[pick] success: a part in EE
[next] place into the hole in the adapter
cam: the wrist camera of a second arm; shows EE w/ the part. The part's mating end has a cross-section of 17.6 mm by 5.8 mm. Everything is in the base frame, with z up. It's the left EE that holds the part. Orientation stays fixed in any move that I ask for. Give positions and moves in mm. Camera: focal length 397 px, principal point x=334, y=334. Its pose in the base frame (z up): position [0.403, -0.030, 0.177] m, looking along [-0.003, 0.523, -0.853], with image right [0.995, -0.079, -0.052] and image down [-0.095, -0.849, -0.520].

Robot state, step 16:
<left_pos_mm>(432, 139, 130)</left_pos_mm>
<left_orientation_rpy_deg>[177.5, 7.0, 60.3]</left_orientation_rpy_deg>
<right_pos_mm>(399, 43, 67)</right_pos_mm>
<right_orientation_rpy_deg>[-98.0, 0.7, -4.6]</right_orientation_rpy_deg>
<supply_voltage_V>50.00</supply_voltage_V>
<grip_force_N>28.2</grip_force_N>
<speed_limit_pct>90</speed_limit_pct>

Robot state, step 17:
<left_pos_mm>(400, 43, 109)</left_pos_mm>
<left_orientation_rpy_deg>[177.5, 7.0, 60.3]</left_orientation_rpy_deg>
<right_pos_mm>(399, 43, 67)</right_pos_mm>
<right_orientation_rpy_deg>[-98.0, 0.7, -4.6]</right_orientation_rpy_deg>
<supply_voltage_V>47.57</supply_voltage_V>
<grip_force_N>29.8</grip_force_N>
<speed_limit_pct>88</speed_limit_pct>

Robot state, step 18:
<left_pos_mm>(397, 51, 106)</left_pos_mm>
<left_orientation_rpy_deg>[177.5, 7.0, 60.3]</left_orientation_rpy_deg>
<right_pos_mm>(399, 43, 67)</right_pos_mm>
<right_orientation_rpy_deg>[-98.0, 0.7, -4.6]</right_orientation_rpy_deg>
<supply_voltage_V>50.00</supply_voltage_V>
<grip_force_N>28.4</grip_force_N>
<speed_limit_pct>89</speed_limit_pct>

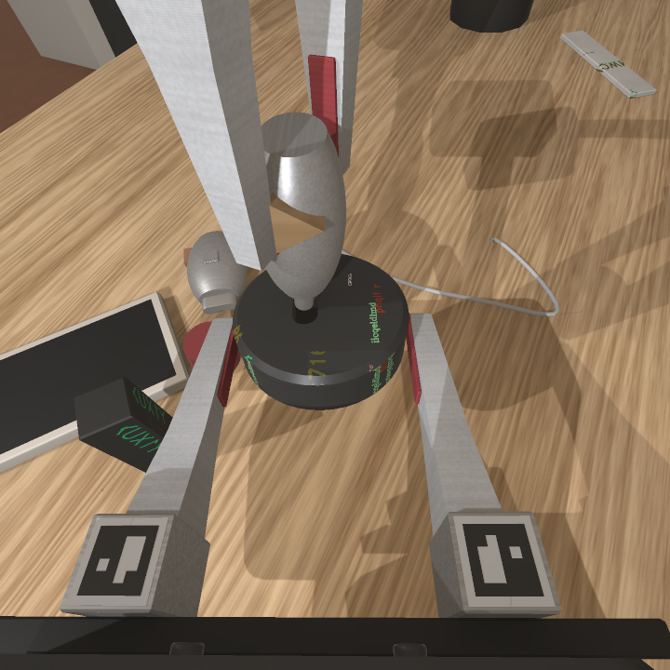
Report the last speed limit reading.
89%

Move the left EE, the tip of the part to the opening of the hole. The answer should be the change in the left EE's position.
(0, -3, -1)

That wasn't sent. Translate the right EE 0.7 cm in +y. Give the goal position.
(399, 50, 67)

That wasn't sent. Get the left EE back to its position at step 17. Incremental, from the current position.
(3, -8, 3)
